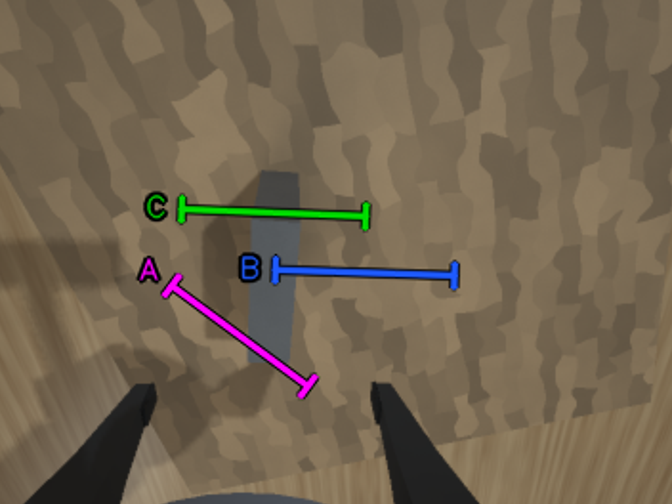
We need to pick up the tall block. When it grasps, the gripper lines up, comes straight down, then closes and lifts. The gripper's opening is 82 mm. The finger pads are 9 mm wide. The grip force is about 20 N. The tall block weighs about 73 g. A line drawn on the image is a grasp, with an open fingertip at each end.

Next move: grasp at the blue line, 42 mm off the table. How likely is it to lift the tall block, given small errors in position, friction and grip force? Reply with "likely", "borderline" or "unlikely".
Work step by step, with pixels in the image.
Open fingertips: (275, 269) and (454, 275)
Way in: a finger hits the tall block at (270, 288).
Answer: unlikely
